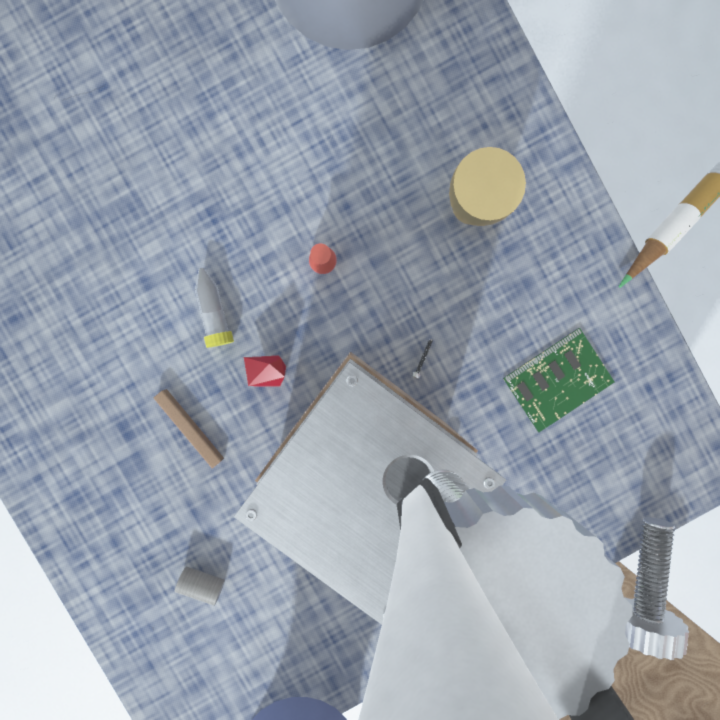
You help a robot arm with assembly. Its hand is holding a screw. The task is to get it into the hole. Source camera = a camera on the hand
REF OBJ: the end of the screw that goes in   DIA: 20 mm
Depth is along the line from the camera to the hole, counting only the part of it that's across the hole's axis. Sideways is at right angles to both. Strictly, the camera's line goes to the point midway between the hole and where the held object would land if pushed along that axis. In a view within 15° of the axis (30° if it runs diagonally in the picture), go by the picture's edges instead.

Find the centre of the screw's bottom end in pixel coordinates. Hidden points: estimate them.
(442, 494)
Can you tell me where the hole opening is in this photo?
(409, 481)
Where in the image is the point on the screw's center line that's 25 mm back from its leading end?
(456, 518)
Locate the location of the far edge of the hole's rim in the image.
(419, 502)
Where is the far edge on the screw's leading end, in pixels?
(452, 515)
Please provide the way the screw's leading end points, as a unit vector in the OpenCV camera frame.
[-0.02, -0.03, 1.00]
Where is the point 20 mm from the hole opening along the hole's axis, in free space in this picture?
(415, 496)
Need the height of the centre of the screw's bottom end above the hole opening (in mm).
24.5 mm
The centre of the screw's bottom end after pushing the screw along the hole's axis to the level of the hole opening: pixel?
(431, 476)
